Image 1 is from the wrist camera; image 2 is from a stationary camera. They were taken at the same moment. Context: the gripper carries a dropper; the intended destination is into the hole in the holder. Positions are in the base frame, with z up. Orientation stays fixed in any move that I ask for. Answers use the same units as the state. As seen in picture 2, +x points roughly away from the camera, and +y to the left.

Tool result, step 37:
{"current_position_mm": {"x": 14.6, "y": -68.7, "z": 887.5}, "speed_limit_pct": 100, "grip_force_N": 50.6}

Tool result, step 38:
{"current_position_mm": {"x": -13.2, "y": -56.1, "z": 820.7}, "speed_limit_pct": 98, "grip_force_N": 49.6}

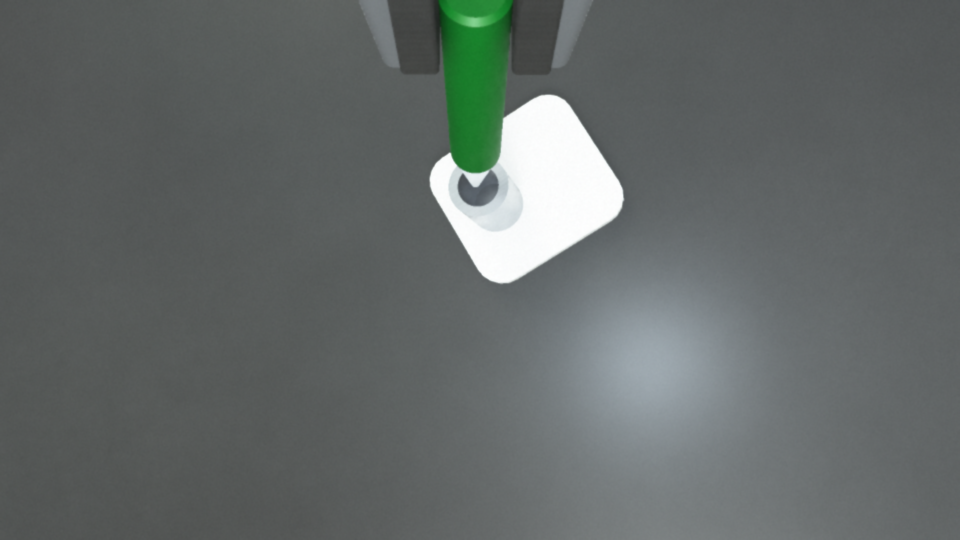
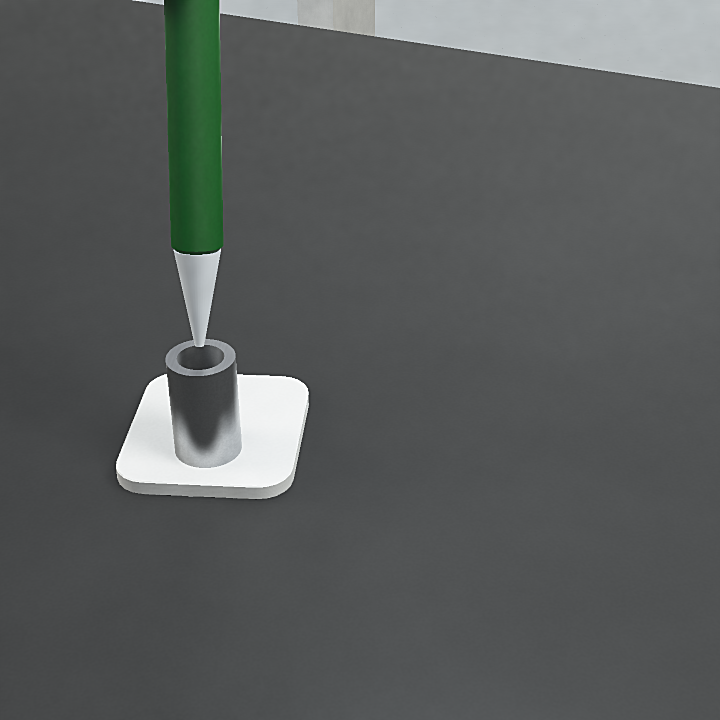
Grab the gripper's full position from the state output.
{"x": -13.2, "y": -56.1, "z": 820.7}
